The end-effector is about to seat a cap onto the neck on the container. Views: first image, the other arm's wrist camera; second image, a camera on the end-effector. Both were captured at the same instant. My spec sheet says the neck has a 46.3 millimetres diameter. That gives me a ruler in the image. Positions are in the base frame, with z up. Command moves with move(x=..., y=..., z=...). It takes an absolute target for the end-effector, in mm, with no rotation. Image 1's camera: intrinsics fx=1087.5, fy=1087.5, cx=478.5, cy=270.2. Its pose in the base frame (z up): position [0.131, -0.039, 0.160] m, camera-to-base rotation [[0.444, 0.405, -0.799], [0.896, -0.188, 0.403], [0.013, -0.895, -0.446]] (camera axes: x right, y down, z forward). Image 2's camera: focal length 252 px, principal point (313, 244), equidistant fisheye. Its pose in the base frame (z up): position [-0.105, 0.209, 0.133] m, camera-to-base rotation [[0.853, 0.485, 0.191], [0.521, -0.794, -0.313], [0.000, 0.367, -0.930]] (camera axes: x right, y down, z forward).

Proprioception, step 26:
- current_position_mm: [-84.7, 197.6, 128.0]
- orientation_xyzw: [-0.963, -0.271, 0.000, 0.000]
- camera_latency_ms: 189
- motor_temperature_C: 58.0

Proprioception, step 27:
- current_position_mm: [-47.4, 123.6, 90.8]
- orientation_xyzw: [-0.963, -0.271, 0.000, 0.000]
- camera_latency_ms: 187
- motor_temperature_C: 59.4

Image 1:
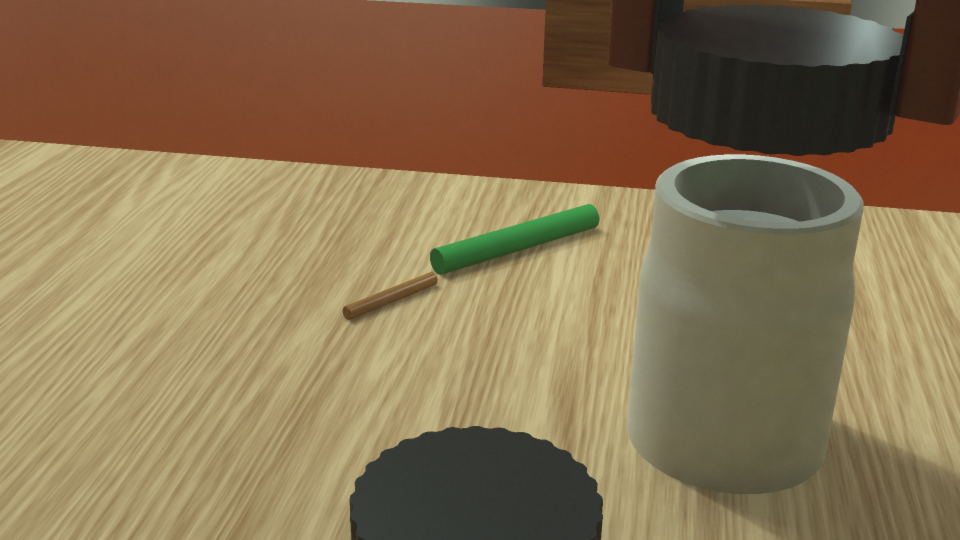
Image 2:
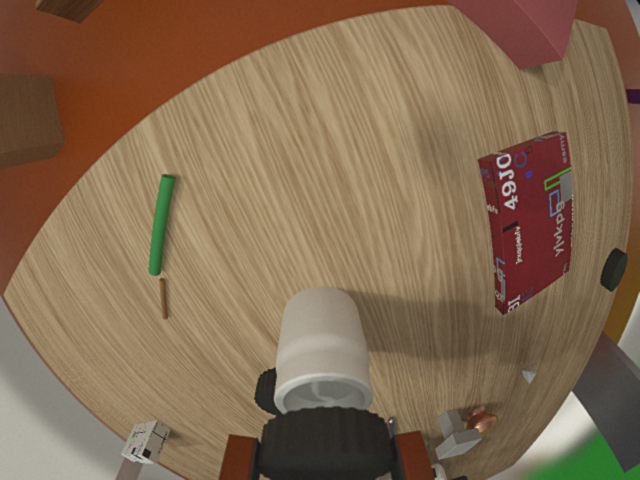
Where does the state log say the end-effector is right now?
[-47.4, 123.6, 90.8]
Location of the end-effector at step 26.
[-84.7, 197.6, 128.0]
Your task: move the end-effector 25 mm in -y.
move(x=-47.4, y=98.6, z=90.8)
